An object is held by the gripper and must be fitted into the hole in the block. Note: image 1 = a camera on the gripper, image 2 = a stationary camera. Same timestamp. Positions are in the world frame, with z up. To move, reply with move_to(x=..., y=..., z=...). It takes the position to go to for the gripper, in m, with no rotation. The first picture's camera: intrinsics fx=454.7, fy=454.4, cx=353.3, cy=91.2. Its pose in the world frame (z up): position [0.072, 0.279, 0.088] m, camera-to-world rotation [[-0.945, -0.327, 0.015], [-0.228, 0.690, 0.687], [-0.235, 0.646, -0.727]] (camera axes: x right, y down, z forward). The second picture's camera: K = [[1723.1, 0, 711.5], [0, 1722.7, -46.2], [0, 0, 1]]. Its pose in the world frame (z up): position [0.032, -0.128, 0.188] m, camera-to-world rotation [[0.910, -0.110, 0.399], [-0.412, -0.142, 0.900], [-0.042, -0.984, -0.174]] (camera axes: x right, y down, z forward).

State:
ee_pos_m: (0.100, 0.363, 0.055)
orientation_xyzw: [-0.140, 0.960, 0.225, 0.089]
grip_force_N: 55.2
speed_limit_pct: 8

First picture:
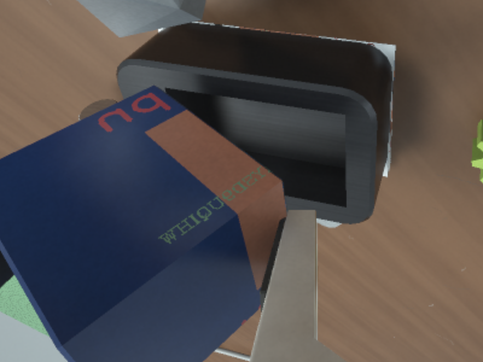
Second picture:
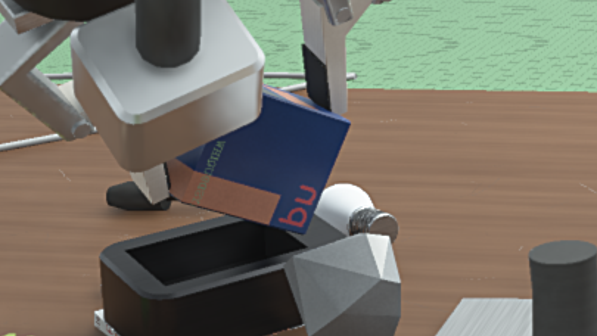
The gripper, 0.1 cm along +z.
move_to(x=0.100, y=0.363, z=0.056)
